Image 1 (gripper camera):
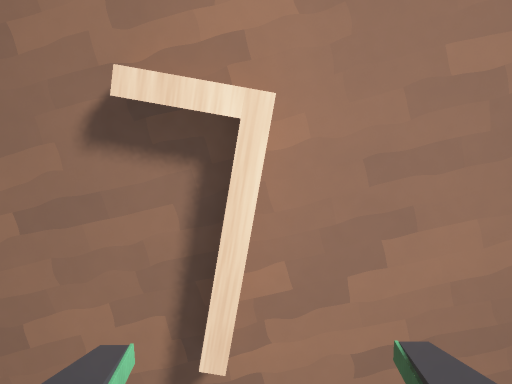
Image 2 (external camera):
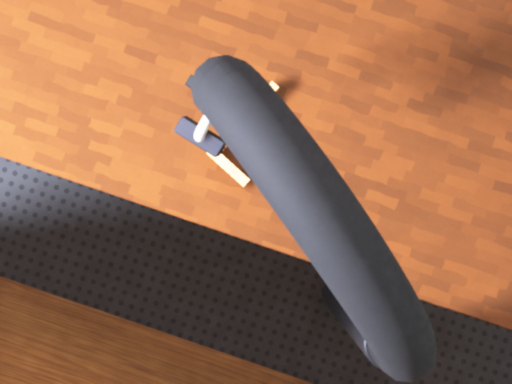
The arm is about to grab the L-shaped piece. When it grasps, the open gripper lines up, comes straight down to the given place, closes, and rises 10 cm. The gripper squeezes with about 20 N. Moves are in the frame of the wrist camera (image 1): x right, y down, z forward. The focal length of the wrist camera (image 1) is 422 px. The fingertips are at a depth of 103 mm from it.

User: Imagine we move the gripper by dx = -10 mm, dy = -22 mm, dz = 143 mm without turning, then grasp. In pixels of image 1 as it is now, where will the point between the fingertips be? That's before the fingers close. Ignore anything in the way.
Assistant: [242, 221]

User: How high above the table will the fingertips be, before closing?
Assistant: 9 mm

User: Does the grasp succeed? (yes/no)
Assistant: yes
